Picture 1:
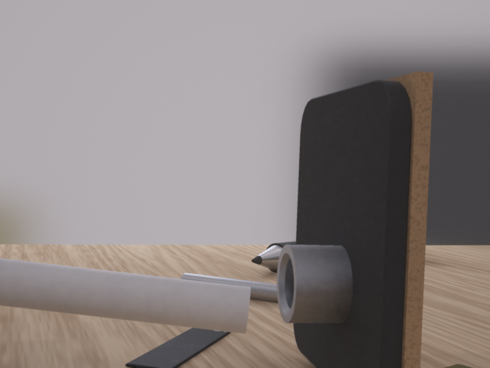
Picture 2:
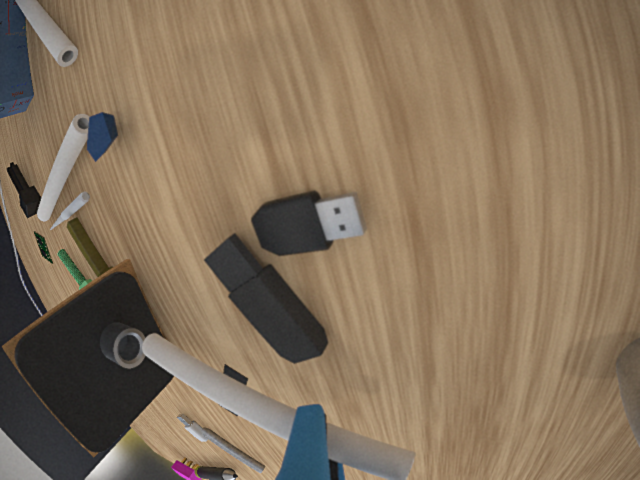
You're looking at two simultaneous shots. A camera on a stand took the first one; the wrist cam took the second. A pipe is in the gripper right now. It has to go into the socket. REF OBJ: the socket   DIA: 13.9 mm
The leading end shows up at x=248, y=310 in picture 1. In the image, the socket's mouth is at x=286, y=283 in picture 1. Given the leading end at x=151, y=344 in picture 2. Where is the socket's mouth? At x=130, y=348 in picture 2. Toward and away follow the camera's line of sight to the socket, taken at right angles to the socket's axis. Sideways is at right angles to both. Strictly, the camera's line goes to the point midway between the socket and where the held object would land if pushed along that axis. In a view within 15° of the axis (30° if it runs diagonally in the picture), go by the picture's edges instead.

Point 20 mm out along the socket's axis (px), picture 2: x=153, y=358
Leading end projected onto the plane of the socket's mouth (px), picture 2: x=140, y=340
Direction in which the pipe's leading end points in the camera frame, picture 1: [0.99, 0.12, 0.00]

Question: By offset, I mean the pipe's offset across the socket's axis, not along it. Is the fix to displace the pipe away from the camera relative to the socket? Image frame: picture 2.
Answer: No

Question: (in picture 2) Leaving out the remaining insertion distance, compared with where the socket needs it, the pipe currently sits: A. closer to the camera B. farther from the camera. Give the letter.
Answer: B
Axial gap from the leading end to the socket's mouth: 10 mm
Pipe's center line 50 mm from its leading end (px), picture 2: x=227, y=392

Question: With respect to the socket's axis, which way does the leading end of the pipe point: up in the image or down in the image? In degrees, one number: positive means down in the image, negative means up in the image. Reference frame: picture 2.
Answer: -10

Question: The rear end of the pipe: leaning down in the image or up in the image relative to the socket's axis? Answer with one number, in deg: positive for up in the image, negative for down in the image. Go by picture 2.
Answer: -10

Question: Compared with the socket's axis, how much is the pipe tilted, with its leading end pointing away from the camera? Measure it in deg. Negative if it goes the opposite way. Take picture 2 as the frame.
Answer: -7

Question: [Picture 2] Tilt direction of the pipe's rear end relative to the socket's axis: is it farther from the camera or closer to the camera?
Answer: Farther
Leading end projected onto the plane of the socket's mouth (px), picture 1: x=284, y=310

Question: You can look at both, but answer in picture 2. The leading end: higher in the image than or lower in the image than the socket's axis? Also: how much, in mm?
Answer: Higher, 6 mm
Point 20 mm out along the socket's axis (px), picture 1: x=213, y=283
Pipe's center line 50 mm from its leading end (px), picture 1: x=65, y=289
